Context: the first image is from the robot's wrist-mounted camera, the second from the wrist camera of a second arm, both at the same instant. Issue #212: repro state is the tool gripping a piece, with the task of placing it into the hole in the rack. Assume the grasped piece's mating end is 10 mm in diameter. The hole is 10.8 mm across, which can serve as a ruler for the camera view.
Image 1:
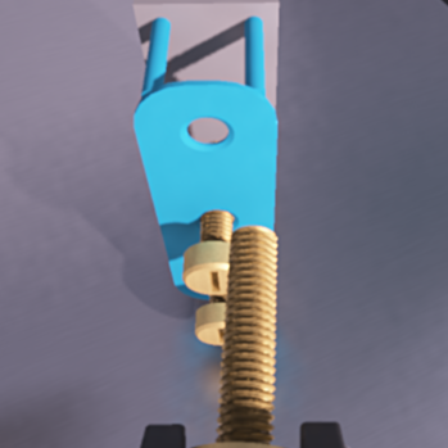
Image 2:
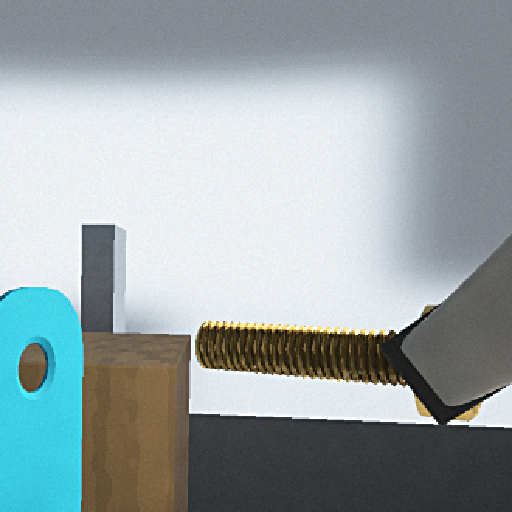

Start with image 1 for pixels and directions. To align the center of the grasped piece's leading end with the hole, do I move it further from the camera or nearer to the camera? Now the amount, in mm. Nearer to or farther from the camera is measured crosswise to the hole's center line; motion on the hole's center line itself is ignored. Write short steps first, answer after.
Image 1: leading end at (253, 236), hole at (207, 134)
Image 2: leading end at (205, 344), hole at (36, 368)
Let g be the gap along the axis, d the offset away from image 1's camera, and s the offset to the right in image 1
s ≈ 11.0 mm
In image 1 it looks 20.9 mm out along the axis: 0.75 g + 0.65 d - 0.03 s = 20.9
In image 2 it looks -8.2 mm across the axis (down is positive): 0.99 d - 0.11 s = -8.2
Solving: g = 34.4 mm, d = -7.1 mm
So: Further, 7.1 mm

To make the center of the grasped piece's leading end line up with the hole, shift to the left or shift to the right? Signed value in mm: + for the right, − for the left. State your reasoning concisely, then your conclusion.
Leading end at (253, 236), hole at (207, 134)
Gap along the axis ≈ 34.2 mm
Pushed straight in, it lands at (251, 116)
Its miss has a component of 43.9 px to the right
Scale that way ≈ 3.99 px/mm
Offset = 43.9 / 3.99 = 11.0 mm
So: -11.0
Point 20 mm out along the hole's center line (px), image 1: (204, 199)
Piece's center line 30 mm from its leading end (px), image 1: (247, 383)
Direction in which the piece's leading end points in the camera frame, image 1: [0.03, -0.79, 0.62]
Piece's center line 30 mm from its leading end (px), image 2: (356, 355)
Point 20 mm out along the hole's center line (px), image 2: (115, 376)
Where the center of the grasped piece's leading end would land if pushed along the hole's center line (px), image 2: (67, 334)

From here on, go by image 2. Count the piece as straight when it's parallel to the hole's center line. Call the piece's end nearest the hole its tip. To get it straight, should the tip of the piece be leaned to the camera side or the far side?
Lean it 3° to the camera side.

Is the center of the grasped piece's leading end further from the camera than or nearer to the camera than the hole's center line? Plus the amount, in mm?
Further, 10.4 mm
